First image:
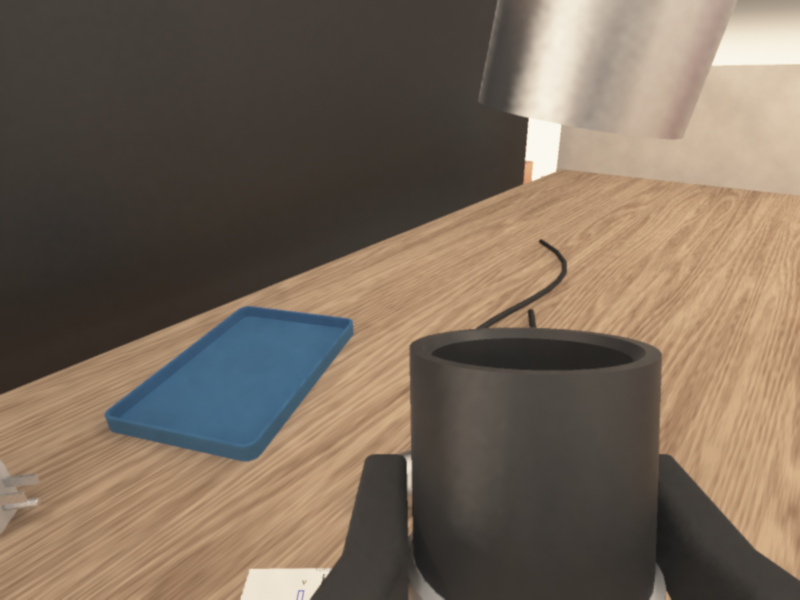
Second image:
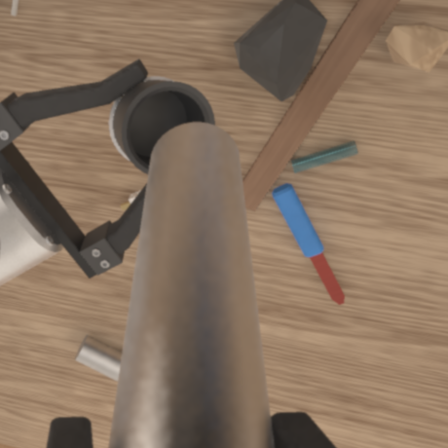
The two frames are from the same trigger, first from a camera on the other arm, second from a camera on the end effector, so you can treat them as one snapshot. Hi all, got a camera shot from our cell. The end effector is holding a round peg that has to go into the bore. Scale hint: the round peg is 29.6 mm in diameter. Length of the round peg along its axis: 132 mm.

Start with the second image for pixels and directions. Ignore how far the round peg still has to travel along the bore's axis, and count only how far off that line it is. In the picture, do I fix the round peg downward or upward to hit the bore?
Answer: Fix it upward in the picture.
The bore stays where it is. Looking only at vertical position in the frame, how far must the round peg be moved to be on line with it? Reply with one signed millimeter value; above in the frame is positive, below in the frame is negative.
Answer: +6.6 mm
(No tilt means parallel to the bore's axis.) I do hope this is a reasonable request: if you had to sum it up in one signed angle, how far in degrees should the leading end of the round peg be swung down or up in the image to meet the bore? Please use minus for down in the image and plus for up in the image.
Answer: -20°
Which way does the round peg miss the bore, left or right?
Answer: right
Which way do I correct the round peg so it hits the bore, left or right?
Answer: left
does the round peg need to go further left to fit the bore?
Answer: yes
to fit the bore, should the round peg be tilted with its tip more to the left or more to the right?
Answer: left
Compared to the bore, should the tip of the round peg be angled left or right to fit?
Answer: Left.
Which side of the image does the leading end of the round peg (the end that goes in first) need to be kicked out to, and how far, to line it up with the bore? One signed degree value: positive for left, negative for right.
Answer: 12°
